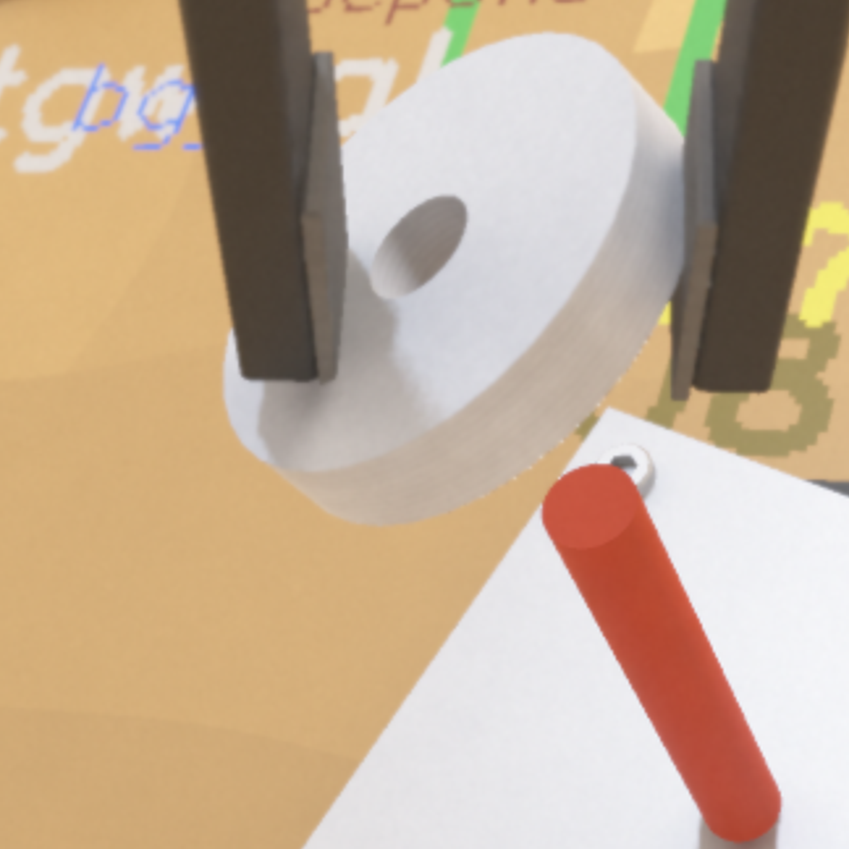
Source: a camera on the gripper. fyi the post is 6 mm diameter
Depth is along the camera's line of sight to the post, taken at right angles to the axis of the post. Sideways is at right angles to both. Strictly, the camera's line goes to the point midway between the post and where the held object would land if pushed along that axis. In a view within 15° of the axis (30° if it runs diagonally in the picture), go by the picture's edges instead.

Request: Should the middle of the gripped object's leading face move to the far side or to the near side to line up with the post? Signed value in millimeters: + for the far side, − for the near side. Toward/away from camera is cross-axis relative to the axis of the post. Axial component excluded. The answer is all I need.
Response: -0.7

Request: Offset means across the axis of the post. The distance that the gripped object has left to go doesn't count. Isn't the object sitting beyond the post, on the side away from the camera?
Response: Yes

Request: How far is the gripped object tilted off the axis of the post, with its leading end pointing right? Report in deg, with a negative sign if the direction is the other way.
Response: 17

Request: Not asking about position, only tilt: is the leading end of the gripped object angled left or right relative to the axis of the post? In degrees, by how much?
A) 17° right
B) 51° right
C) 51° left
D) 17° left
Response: A

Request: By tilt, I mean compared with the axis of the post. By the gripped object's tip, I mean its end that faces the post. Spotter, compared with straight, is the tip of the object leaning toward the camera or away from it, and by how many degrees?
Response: Toward the camera, 13°

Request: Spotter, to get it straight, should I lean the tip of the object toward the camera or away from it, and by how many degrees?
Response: Away from the camera, 13°

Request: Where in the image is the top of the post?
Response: x=589, y=505

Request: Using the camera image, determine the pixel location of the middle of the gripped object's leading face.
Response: x=484, y=308

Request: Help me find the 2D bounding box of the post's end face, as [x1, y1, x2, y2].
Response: [541, 463, 638, 548]

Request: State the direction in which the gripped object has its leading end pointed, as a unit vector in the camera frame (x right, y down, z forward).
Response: [0.63, 0.49, 0.61]

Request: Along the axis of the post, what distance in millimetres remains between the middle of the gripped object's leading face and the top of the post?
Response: 18.8 mm

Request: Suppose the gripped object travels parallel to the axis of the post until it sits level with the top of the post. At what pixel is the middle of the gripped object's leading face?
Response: x=582, y=499

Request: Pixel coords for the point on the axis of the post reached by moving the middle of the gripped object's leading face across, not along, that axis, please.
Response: x=492, y=314
